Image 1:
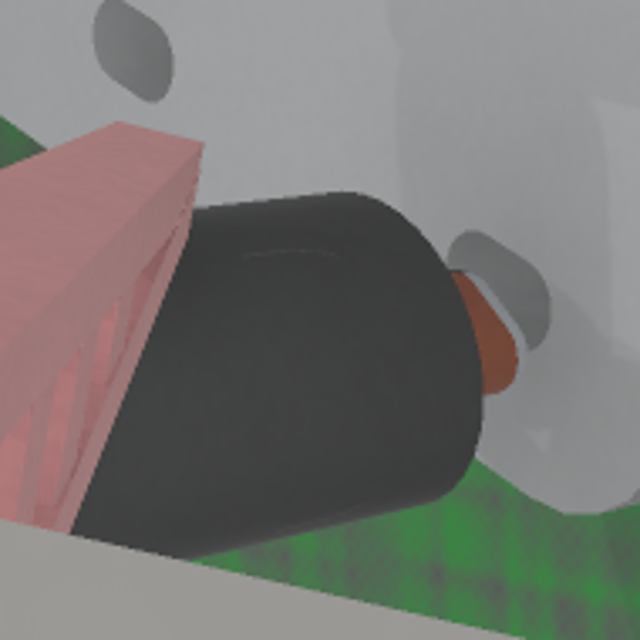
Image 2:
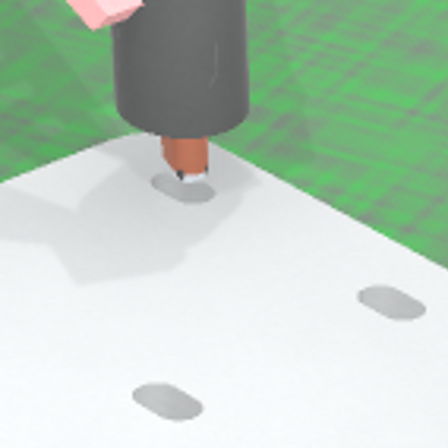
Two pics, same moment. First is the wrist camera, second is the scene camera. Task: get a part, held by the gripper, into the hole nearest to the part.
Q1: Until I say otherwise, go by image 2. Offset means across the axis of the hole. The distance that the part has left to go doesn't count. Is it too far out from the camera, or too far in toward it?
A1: Too far out from the camera, 1.9 mm.
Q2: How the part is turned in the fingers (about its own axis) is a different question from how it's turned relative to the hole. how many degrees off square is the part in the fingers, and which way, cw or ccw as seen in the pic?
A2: 19° cw
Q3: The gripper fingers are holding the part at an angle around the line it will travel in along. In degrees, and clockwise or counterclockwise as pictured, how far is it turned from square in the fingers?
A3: 19 degrees, clockwise
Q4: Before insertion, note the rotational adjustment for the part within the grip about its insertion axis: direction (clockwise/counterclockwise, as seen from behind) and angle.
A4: Counterclockwise, 19°
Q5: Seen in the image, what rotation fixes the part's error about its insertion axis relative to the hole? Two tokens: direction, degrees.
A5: anticlockwise 21
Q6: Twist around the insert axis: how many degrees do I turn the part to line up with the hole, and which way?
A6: 21°, counterclockwise
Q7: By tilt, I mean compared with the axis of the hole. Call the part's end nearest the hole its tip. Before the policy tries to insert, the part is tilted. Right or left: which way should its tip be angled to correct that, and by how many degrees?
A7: Left, 2 degrees
